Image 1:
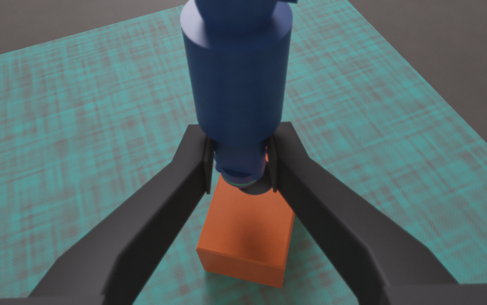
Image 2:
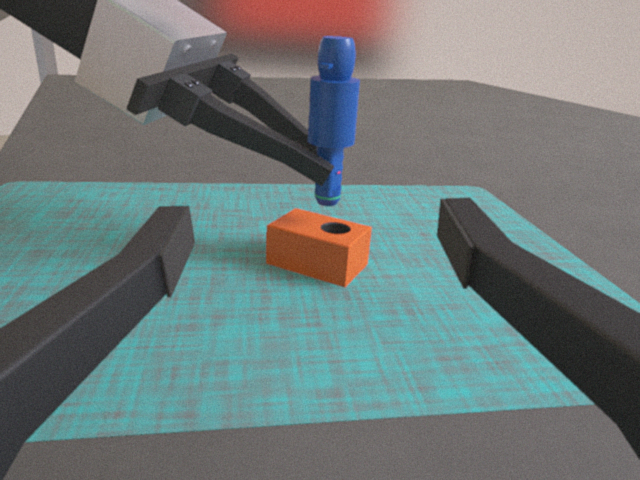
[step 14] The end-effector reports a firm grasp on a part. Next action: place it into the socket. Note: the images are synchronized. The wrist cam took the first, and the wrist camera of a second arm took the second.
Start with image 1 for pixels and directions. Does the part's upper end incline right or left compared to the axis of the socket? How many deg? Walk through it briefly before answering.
Leading end at (241,174)
50 mm back along its center line: (238,82)
If it were straight, that would be at (232,83)
The difference has a component of 6.4 px right
At about 3.5 px/mm, that's 6.4 / 3.5 = 1.8 mm
Its upper end leans asin(1.8 / 50) = 2° that way, so its leading end points left
=> Right, 2 deg
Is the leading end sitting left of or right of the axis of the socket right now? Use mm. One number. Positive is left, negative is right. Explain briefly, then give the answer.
Leading end at (241,174), socket at (255,176)
Gap along the axis ≈ 13.4 mm
Pushed straight in, it lands at (242,191)
Its miss has a component of 13.3 px left
Scale that way ≈ 2.33 px/mm
Offset = 13.3 / 2.33 = 5.7 mm
=> 5.7
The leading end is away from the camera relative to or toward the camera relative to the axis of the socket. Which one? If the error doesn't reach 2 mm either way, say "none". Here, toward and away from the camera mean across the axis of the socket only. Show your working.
Image 1: leading end at (241,174), socket at (255,176)
Image 2: leading end at (327,202), socket at (335,228)
Let g be the gap along the axis, d the offset away from image 1's camera, and s the offset to the right in image 1
s ≈ -5.7 mm
In image 1 it looks 0.7 mm out along the axis: 0.52 g + 0.85 d + 0.03 s = 0.7
In image 2 it looks 14.9 mm out along the axis: 0.92 g - 0.05 d - 0.39 s = 14.9
Solving: g = 13.4 mm, d = -7.2 mm
=> Toward
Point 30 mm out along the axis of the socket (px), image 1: (253,133)
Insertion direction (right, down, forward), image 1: [0.05, 0.57, 0.82]
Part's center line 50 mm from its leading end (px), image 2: (332,119)
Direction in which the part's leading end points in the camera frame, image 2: [-0.05, 0.89, 0.45]
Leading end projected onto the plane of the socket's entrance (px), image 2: (325,223)
